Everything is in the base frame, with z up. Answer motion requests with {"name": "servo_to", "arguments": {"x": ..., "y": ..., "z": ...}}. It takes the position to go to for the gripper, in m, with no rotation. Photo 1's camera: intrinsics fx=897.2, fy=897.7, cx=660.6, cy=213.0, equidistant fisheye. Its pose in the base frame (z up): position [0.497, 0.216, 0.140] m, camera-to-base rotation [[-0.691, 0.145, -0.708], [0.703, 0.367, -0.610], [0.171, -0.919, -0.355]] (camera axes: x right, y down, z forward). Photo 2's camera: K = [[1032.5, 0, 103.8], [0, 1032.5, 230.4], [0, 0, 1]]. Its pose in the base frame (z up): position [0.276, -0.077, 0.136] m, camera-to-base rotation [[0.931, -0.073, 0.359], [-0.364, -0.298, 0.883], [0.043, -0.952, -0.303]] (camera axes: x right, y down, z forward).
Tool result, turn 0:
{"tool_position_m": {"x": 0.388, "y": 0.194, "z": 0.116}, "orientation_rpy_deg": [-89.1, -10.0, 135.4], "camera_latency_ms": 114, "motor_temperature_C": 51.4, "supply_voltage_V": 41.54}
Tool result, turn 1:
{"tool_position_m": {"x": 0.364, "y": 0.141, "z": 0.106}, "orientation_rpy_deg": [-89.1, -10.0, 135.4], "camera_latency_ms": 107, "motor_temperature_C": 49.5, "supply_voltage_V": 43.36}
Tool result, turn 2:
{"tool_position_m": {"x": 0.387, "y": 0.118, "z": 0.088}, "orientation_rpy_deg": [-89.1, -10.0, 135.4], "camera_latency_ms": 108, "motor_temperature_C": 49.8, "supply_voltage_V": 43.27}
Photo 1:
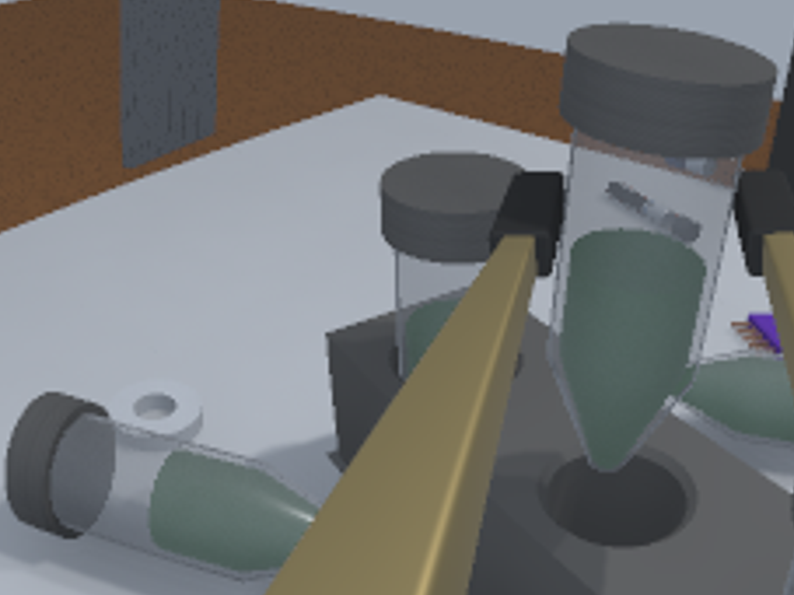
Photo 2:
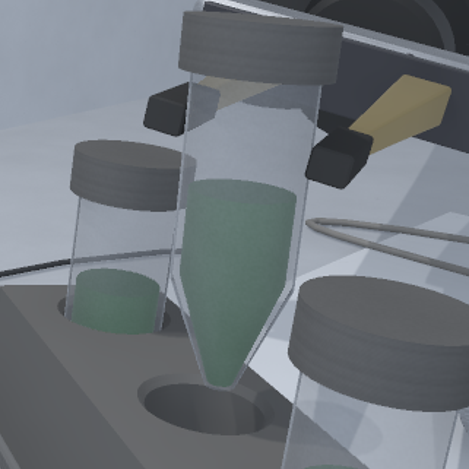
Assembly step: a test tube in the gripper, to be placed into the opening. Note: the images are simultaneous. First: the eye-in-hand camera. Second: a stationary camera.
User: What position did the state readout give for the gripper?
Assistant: {"x": 0.387, "y": 0.118, "z": 0.088}
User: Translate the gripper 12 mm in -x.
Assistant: {"name": "servo_to", "arguments": {"x": 0.375, "y": 0.118, "z": 0.088}}
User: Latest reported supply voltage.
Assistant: 43.27 V
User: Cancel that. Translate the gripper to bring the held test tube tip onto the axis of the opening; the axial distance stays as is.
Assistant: {"name": "servo_to", "arguments": {"x": 0.386, "y": 0.121, "z": 0.088}}
